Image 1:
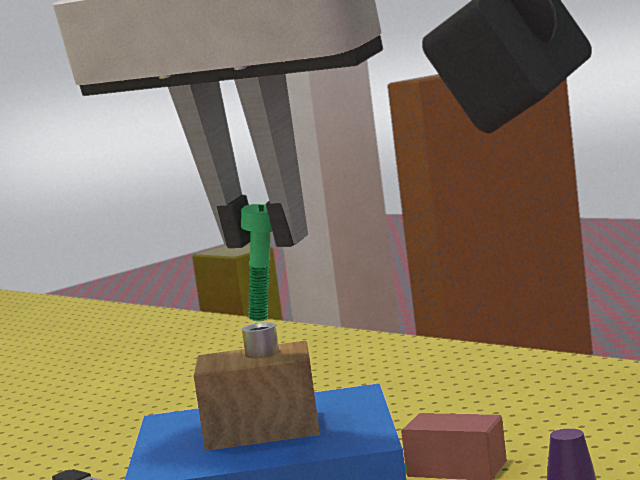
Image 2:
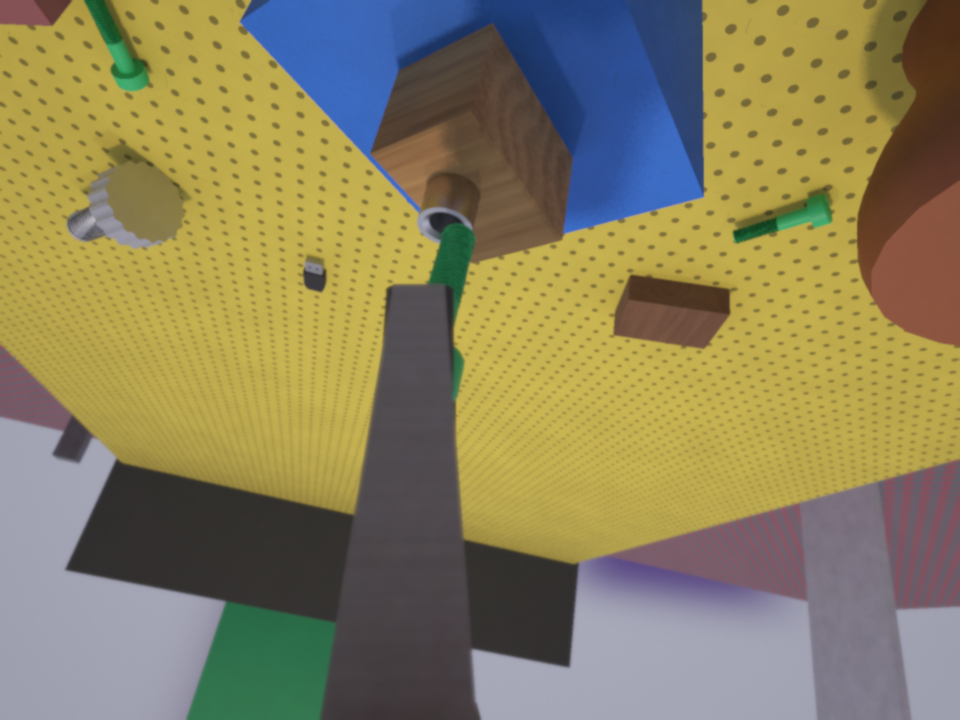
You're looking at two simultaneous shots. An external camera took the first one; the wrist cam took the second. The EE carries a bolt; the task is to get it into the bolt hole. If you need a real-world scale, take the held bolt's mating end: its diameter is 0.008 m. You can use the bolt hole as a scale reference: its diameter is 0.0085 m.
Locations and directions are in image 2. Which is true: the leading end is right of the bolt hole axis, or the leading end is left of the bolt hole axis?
right
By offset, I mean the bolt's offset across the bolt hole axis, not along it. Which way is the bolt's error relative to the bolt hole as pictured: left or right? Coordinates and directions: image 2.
Right
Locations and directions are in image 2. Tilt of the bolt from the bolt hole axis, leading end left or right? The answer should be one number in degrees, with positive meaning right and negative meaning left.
1.7
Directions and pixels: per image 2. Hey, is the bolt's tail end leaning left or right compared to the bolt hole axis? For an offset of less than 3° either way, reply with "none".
none
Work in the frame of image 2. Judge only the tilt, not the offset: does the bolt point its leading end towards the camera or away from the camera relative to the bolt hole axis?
away
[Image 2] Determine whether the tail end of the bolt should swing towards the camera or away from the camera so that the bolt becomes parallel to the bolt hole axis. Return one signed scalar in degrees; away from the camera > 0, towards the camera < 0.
11.3
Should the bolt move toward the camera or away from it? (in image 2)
away
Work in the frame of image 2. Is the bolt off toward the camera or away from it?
toward
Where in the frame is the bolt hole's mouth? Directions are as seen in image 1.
(258, 326)
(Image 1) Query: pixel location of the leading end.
(257, 318)
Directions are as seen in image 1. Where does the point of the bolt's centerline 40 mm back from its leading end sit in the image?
(260, 220)
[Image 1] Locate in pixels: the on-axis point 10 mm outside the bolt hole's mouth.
(255, 302)
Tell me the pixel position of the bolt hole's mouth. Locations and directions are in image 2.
(444, 227)
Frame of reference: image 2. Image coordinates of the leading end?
(459, 236)
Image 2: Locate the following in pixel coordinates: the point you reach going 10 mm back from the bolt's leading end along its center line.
(451, 264)
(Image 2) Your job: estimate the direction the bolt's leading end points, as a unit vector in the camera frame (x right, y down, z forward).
[0.15, -0.77, 0.62]
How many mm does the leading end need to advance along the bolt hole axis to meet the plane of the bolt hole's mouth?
4.8 mm
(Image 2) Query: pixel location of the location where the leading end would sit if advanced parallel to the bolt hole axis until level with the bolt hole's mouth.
(463, 220)
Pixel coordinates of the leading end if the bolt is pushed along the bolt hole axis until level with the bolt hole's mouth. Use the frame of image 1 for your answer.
(259, 330)
